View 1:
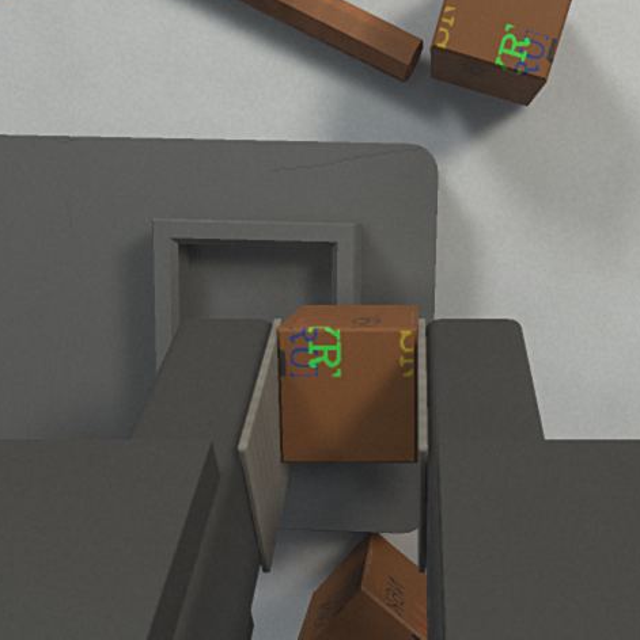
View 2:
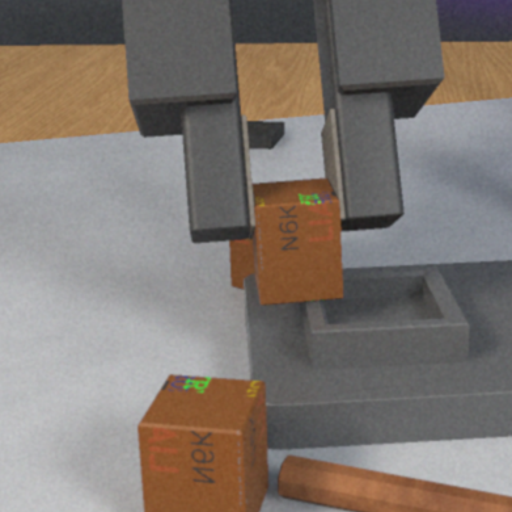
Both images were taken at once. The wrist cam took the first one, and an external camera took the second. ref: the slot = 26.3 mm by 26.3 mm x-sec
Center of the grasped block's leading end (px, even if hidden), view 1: (361, 360)
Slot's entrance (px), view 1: (253, 323)
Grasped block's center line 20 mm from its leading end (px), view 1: (350, 389)
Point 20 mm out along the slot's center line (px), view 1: (218, 342)
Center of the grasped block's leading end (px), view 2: (297, 287)
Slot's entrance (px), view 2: (378, 295)
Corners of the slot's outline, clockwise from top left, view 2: (317, 277), (423, 271), (446, 316), (329, 322)
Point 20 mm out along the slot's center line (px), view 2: (379, 215)
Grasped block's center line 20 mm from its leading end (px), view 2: (293, 207)
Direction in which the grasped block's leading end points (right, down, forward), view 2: [0.05, 0.95, 0.30]
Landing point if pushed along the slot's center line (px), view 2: (297, 289)
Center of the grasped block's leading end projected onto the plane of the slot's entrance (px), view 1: (361, 359)
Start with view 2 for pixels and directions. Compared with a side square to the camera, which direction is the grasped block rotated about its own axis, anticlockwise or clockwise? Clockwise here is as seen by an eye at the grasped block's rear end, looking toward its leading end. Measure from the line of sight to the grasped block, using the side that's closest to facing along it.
Anticlockwise
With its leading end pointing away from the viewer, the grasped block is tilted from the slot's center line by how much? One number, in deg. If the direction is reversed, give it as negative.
-1
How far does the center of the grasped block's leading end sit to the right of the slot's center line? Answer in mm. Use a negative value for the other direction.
-19.1
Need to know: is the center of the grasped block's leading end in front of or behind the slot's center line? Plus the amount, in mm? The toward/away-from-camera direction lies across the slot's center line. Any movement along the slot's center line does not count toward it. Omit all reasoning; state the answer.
Behind, 3.6 mm
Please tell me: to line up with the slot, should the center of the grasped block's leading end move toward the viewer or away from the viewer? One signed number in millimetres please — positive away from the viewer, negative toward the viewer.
-3.6
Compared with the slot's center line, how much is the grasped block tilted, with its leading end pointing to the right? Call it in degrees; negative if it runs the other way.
2
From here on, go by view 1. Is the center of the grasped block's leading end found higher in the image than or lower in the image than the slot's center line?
Lower
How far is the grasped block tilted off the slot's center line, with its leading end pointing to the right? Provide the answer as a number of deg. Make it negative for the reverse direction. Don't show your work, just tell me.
-1
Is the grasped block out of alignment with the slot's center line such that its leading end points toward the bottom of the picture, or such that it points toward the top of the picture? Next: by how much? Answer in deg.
Up, 1 deg
